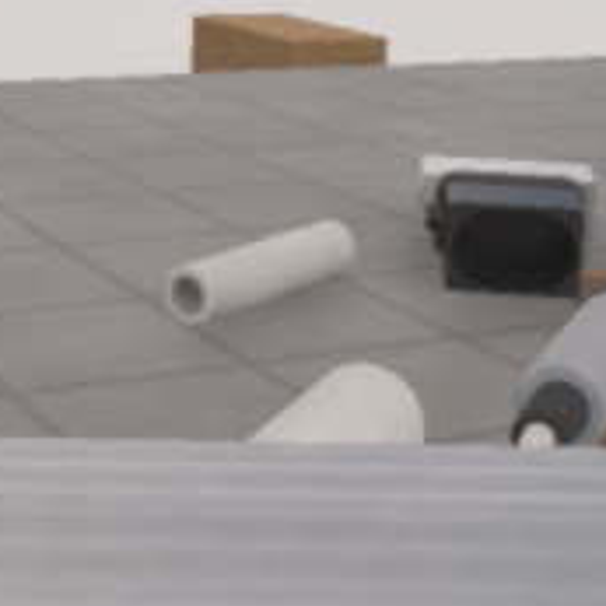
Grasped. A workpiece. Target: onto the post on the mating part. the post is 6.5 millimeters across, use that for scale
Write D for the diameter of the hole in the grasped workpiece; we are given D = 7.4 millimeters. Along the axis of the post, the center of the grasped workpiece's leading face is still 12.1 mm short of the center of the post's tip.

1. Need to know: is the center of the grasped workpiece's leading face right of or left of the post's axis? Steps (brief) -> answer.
Leading end at x=367, y=421, post at x=522, y=460
Gap along the axis ≈ 12.1 mm
Pushed straight on, it lands at x=406, y=384
Its miss has a component of 119.1 px left
Scale that way ≈ 10.02 px/mm
Offset = 119.1 / 10.02 = 11.9 mm
Answer: Left

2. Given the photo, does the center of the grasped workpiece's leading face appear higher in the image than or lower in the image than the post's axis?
Higher

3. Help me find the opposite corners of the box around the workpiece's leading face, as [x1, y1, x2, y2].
[311, 362, 425, 479]

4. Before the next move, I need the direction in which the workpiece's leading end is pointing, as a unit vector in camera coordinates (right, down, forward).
[0.41, -0.12, 0.90]

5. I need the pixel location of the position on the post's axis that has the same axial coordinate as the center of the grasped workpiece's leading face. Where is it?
x=491, y=504

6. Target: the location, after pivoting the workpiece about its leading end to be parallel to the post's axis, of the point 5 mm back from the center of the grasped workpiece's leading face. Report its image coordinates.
x=349, y=437
